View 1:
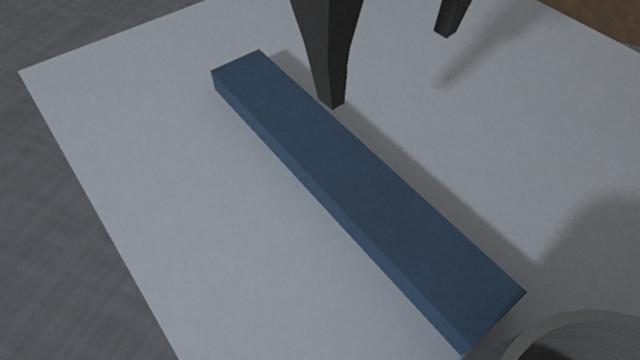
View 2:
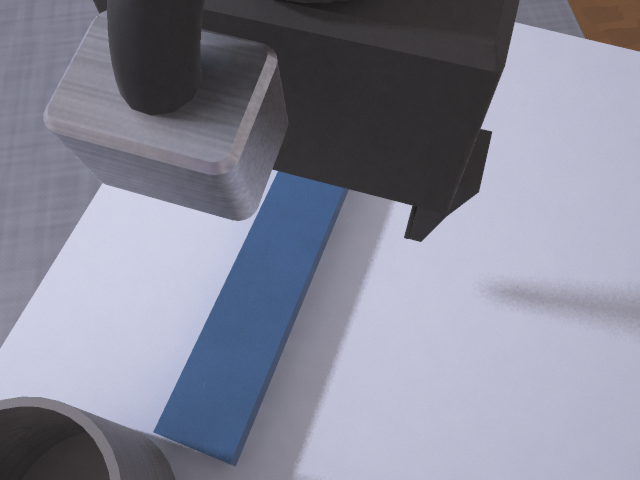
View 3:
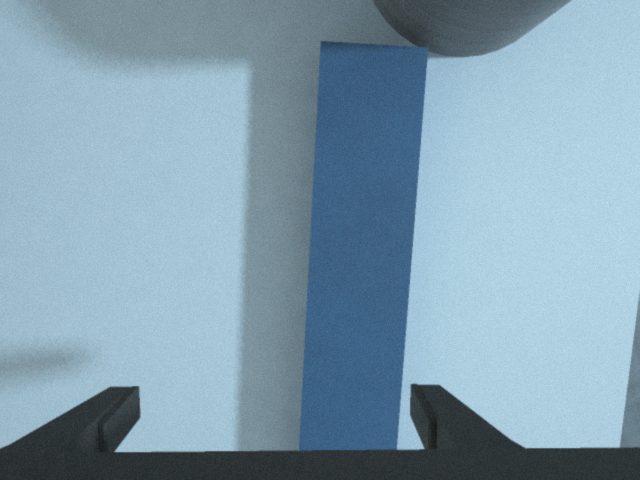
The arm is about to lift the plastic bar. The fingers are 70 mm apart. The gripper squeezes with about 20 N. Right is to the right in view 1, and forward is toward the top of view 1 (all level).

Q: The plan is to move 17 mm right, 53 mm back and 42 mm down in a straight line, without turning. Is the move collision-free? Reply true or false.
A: true
